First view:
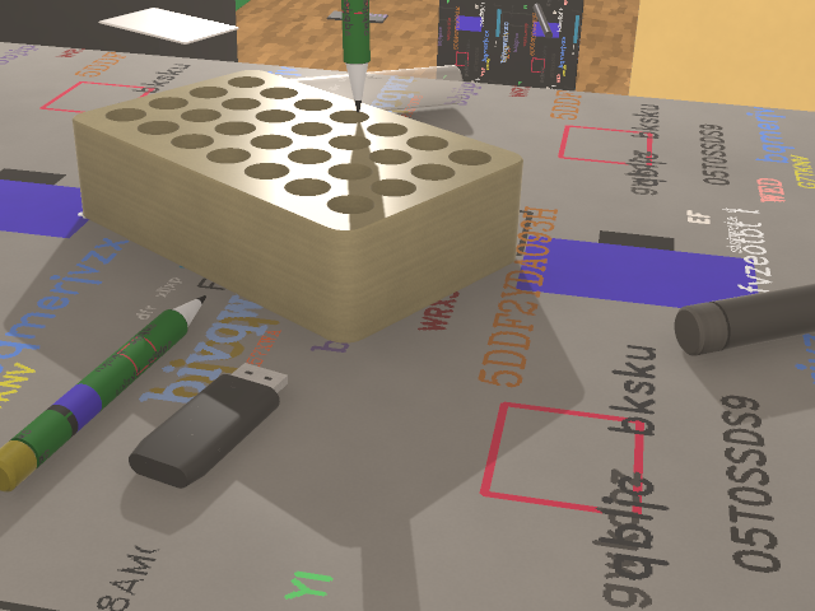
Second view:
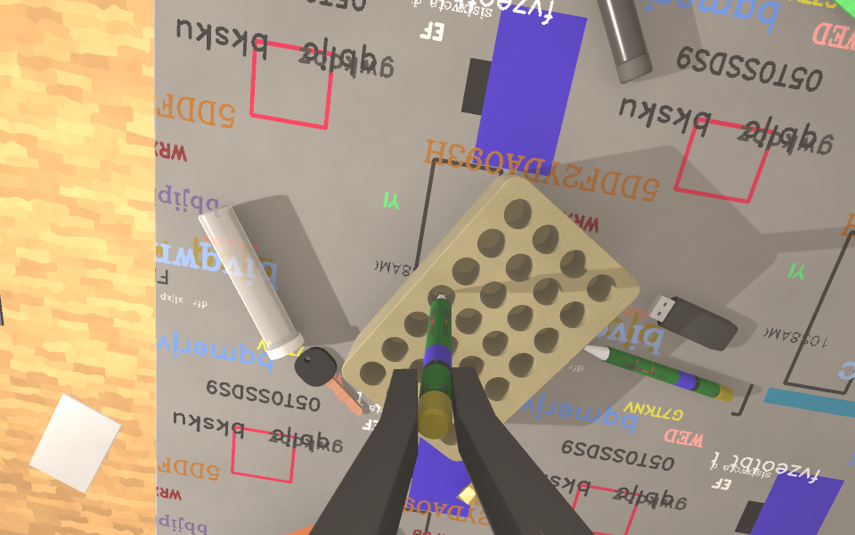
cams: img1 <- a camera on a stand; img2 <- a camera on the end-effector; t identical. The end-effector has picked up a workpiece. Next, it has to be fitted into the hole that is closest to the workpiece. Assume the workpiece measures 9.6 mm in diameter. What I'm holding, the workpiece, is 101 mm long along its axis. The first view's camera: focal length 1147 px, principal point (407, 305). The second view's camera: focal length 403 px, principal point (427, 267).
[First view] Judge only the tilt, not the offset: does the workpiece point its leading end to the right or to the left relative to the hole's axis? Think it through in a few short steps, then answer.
Leading end at (358, 112)
30 mm back along its center line: (356, 29)
If it were straight, that would be at (358, 29)
The difference has a component of 2.9 px to the left
At about 2.87 px/mm, that's 2.9 / 2.87 = 1.0 mm
Its rear end leans asin(1.0 / 30) = 2° that way, so its leading end points to the right
So: right
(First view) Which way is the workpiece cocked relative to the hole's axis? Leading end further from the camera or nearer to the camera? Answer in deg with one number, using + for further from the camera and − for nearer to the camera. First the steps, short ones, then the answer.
If it were straight, the workpiece would be seen about 71° from end-on
It's seen about 73° from end-on
Its rear end leans 73 - 71 = 2° further from the camera, so its leading end points nearer to the camera
So: -2
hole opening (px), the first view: (349, 116)
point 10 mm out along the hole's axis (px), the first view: (349, 89)
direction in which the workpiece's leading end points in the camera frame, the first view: [0.01, 0.89, 0.45]
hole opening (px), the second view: (441, 298)
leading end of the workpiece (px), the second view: (441, 293)
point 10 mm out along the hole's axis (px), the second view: (441, 305)
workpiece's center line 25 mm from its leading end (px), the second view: (440, 313)
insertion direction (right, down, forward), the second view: [0.03, -0.25, 0.97]
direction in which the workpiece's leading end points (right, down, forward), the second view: [0.05, -0.28, 0.96]
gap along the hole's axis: 1.8 mm
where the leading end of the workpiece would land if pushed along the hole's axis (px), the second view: (441, 292)
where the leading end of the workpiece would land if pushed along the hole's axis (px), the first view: (358, 117)
